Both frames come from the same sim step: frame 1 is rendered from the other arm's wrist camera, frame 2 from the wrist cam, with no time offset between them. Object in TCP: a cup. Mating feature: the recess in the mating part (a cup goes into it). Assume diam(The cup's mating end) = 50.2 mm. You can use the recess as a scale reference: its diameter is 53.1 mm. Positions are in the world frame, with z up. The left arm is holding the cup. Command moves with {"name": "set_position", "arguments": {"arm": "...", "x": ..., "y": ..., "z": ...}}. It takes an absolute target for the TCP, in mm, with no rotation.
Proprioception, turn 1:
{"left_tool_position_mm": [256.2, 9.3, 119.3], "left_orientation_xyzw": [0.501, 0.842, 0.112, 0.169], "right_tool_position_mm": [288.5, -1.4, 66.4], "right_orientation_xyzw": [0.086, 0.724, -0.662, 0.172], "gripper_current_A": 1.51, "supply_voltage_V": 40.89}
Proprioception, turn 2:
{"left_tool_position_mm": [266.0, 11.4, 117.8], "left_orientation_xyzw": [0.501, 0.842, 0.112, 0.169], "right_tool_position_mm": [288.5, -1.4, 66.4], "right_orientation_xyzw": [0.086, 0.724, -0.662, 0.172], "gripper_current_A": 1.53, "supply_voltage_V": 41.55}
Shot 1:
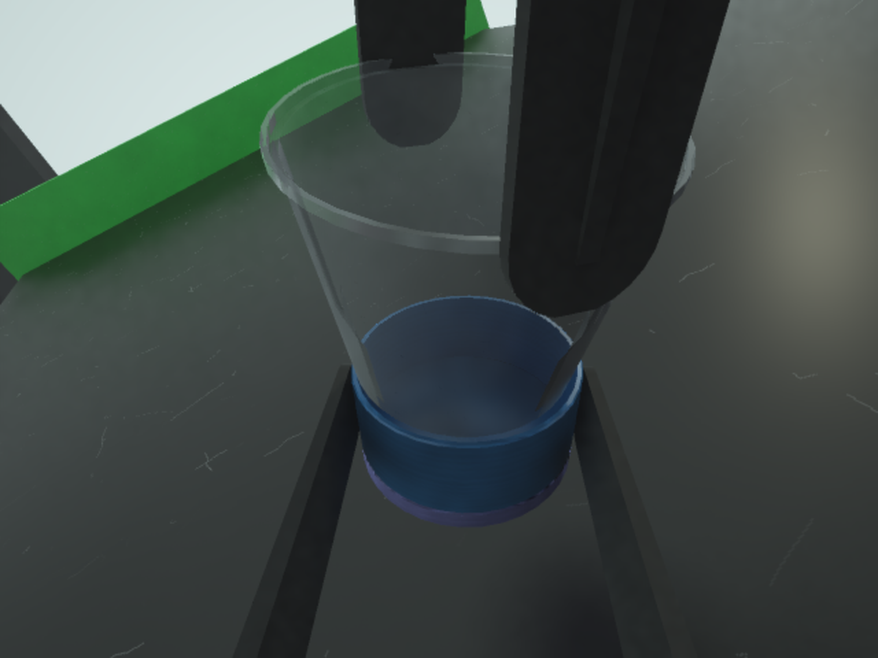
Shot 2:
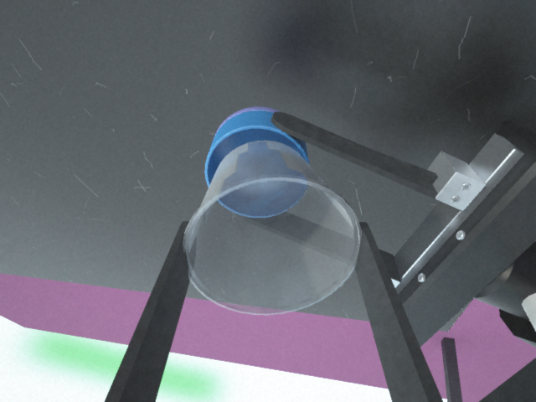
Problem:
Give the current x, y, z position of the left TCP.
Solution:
[266.0, 11.4, 117.8]
